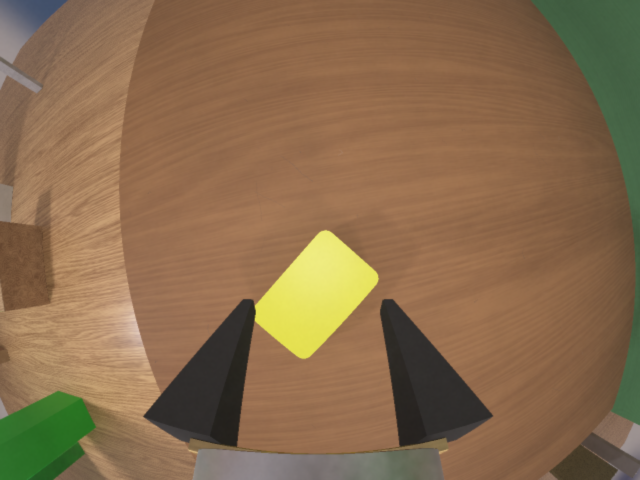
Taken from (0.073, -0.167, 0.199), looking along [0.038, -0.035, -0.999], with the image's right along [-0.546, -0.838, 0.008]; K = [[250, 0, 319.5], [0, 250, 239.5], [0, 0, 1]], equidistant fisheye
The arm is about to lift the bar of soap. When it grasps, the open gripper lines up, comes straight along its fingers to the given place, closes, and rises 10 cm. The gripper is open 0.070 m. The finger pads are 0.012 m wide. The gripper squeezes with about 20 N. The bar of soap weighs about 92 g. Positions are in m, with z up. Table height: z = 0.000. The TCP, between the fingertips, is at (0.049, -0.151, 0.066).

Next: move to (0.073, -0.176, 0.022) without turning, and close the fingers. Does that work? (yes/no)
no

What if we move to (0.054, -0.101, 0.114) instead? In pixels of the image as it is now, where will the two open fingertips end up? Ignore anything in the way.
(140, 365) and (291, 388)

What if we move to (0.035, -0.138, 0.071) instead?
(247, 338) and (375, 339)

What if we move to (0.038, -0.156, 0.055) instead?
(276, 311) and (392, 310)
